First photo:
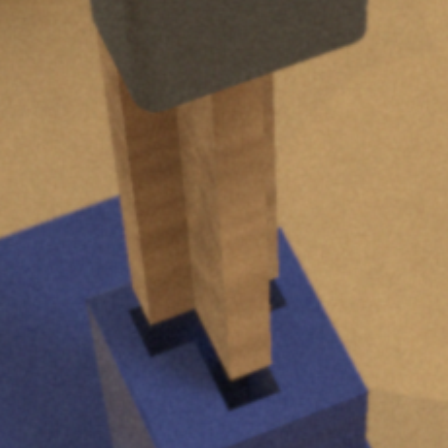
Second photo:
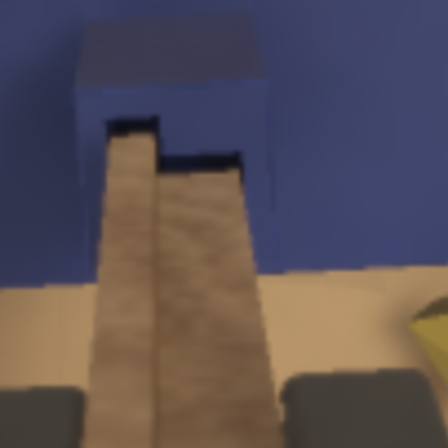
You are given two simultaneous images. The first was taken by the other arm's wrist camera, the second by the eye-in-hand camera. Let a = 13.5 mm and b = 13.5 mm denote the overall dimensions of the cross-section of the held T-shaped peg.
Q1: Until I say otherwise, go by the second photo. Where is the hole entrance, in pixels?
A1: (176,179)
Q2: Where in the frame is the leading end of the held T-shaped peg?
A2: (177,193)
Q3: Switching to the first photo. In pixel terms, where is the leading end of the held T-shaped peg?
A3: (223,317)
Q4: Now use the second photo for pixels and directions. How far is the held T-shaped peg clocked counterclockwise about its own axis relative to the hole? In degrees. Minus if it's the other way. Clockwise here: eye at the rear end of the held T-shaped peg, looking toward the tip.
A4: 0
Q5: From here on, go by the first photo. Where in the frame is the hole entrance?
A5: (225,342)
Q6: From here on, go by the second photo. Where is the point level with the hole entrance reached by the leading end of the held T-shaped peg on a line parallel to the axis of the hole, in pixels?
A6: (176,179)
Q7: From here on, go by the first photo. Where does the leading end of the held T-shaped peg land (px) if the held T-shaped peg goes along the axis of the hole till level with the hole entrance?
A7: (225,342)
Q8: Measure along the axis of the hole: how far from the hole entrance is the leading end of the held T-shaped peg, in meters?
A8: 0.0048 m
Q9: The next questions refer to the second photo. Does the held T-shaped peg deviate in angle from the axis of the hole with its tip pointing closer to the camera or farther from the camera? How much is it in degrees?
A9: 0 deg
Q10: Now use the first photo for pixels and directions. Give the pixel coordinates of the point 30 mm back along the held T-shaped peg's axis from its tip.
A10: (210,130)
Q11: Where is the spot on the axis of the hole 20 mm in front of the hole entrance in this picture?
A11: (217,229)
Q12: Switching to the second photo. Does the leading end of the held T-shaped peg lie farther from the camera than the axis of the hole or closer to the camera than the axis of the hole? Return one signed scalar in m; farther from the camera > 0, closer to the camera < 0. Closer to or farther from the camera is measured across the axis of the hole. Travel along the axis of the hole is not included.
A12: 0.0000
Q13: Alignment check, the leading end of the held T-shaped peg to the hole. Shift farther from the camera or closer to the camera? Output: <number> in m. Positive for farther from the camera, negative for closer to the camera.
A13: 0.0000
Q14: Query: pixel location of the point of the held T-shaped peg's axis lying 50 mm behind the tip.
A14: (186,405)
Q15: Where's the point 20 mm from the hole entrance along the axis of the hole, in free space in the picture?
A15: (179,244)
